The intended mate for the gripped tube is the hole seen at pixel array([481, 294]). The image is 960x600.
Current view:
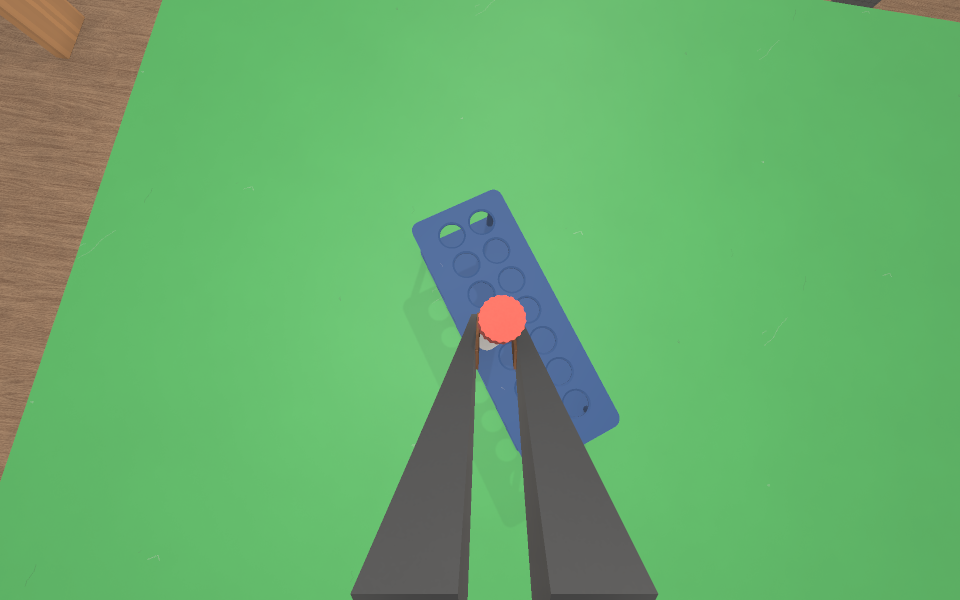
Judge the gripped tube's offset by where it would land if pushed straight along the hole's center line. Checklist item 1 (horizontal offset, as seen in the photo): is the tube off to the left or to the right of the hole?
Right

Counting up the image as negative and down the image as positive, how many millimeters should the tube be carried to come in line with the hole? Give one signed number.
-27.4 mm

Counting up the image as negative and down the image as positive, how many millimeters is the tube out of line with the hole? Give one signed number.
+27.4 mm

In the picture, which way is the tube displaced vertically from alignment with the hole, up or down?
Down
